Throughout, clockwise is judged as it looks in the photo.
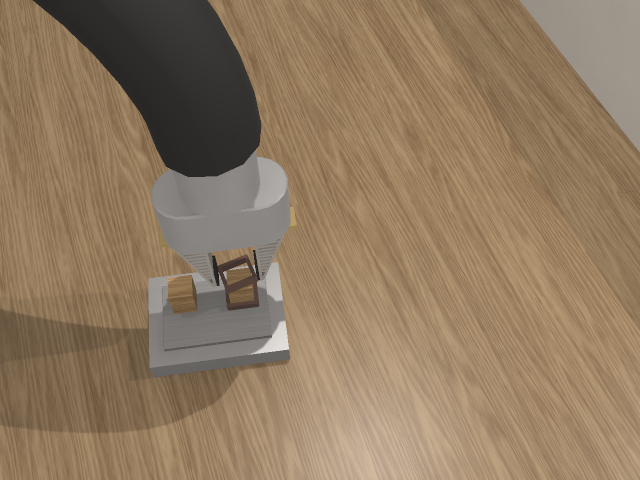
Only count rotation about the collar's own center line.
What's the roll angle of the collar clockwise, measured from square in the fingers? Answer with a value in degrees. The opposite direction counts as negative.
-13
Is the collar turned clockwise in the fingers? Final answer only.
no
